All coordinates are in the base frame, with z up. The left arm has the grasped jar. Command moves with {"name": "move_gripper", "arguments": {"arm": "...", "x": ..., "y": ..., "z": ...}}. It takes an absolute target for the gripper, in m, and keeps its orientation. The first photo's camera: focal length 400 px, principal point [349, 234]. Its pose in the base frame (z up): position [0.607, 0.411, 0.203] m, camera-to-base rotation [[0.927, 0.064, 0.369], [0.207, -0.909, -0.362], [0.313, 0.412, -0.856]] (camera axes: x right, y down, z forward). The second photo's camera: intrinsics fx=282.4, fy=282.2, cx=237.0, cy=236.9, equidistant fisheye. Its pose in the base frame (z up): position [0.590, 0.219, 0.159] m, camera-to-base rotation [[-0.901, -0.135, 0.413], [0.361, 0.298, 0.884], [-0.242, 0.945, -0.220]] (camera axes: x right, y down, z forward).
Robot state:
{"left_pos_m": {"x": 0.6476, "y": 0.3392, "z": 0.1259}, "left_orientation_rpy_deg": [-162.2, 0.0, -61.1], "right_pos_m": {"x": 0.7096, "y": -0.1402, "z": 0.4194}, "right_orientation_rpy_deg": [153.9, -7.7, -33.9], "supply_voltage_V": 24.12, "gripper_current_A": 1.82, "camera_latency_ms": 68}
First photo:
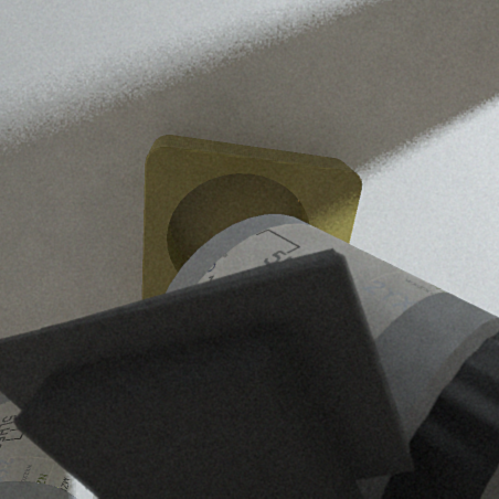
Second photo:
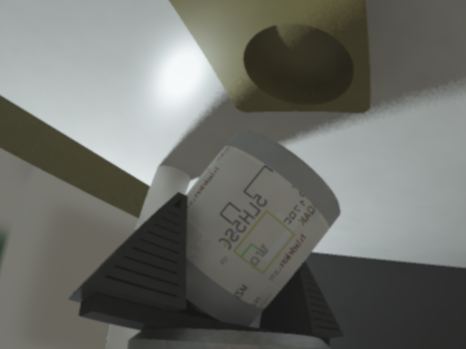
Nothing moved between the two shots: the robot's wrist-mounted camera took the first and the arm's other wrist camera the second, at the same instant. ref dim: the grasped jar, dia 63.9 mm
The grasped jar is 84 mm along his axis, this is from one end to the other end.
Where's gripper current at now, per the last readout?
1.82 A
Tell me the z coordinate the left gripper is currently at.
0.1259 m
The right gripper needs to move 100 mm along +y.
{"name": "move_gripper", "arguments": {"arm": "right", "x": 0.7096, "y": -0.0402, "z": 0.4194}}
